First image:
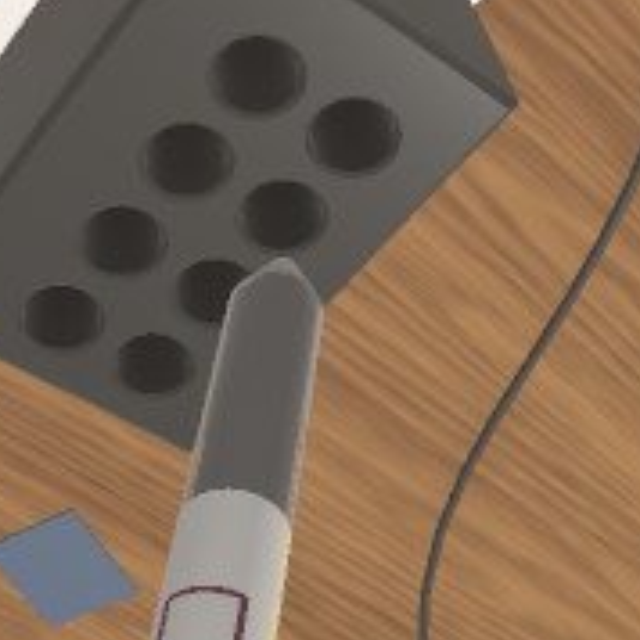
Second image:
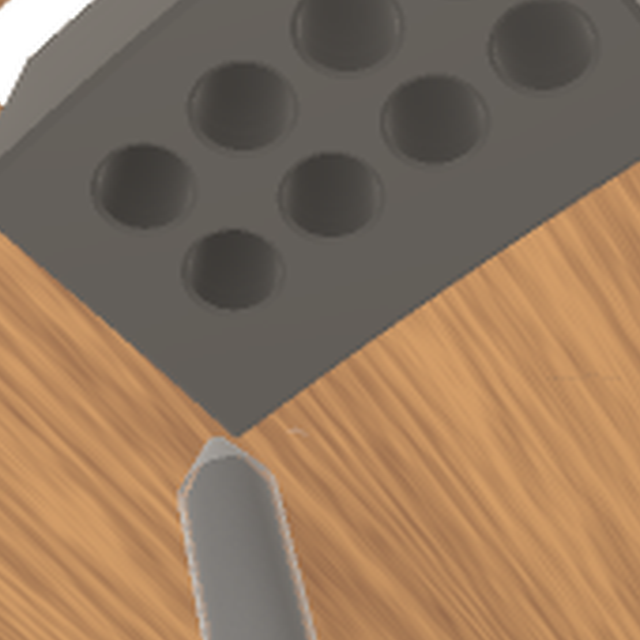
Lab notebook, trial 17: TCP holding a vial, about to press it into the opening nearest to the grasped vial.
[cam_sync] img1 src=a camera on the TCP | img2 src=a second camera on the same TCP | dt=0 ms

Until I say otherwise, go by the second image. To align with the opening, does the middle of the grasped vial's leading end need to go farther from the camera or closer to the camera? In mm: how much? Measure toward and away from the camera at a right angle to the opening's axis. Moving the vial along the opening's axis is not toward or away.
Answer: 2.2 mm farther
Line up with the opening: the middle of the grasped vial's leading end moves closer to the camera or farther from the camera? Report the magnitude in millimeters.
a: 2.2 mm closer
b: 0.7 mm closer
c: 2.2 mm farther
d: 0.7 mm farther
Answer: c
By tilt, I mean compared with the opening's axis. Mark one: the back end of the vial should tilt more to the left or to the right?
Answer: left
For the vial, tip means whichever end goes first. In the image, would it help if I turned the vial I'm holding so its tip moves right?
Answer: Yes
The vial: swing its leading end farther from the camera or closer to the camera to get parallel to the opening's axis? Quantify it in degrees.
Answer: 2° farther
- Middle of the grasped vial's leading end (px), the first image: [284, 267]
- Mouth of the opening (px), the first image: [257, 77]
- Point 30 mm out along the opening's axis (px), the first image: [271, 168]
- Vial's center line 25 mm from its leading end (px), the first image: [262, 381]
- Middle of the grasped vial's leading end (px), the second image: [217, 446]
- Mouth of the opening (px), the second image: [233, 273]
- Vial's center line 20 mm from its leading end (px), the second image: [239, 547]
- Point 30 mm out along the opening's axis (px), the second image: [223, 370]
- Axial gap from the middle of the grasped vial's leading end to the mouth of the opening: 52.5 mm
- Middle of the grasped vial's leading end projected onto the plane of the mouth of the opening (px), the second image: [236, 260]
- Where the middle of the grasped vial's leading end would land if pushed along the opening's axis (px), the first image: [257, 89]
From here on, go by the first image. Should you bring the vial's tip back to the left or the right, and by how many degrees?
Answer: The left, 10°
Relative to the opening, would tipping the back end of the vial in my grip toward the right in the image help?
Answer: Yes
